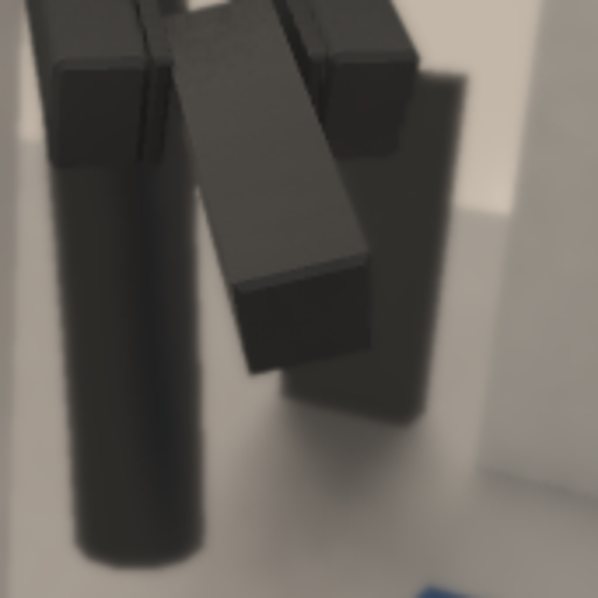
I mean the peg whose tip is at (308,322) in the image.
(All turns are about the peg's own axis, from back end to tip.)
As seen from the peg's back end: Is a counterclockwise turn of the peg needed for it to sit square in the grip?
yes
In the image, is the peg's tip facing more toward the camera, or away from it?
toward
